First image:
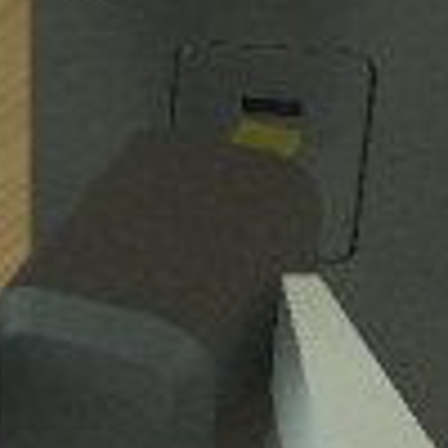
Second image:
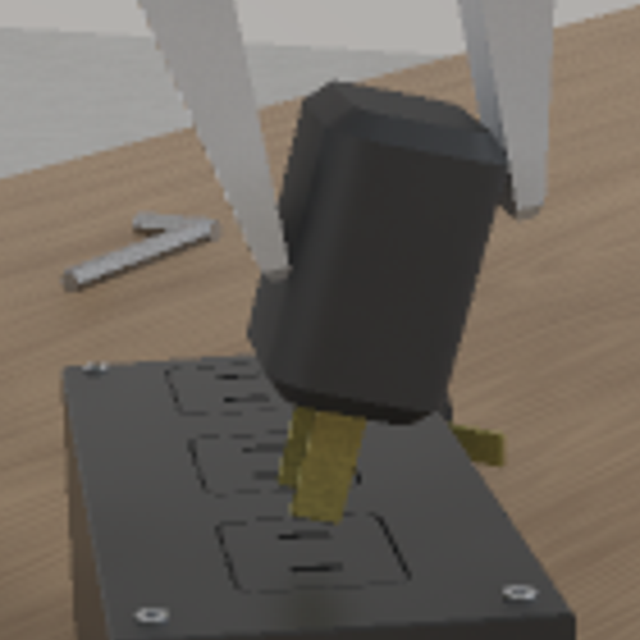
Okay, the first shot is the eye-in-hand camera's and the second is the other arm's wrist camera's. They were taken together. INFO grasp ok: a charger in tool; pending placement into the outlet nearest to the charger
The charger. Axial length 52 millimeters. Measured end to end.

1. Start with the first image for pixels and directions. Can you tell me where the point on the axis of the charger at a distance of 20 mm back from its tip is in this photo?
[204, 273]
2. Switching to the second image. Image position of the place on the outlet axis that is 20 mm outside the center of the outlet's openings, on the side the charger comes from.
[307, 403]
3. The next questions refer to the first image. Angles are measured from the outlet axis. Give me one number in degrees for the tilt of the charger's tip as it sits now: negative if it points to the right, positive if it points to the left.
-15°
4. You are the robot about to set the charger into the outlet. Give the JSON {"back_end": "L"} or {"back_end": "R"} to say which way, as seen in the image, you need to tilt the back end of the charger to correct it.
{"back_end": "R"}
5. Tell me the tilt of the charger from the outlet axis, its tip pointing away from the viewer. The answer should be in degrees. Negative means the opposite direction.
-1
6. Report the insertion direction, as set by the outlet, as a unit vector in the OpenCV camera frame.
[0.18, -0.59, 0.79]
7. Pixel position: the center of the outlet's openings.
[267, 156]
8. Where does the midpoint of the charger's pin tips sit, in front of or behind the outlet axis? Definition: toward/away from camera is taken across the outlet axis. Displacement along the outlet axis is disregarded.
In front
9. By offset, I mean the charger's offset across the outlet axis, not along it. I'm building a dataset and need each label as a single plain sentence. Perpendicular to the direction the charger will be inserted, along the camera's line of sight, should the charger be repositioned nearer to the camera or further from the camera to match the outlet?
It should be repositioned further from the camera.
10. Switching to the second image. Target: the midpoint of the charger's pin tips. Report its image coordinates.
[307, 504]
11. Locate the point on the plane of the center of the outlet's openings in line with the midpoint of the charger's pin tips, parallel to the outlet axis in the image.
[308, 554]
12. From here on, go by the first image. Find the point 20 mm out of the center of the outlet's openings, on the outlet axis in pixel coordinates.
[254, 251]
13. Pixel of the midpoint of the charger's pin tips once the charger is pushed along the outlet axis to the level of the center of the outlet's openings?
[271, 149]
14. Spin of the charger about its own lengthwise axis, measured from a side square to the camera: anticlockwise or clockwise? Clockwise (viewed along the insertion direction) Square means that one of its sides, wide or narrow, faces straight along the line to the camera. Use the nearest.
Anticlockwise
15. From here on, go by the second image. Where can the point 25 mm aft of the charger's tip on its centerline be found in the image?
[354, 317]
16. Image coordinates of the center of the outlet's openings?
[310, 551]
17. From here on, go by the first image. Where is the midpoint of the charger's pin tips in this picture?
[267, 180]
